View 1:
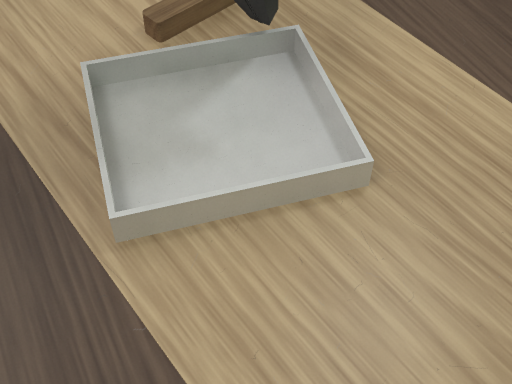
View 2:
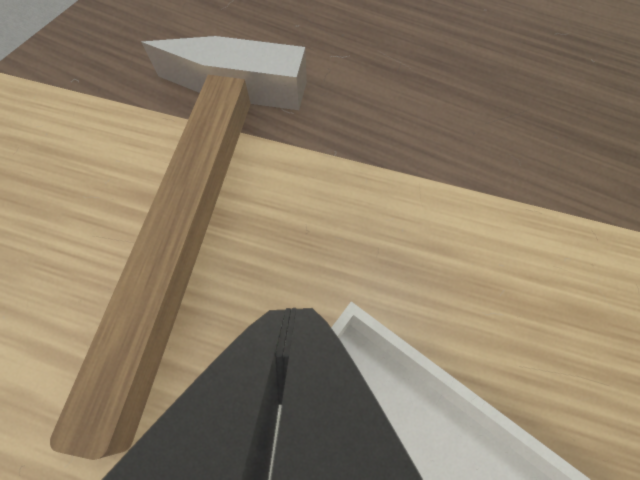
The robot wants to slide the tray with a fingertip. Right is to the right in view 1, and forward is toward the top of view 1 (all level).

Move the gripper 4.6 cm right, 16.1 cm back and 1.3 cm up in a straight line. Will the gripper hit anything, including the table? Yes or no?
No
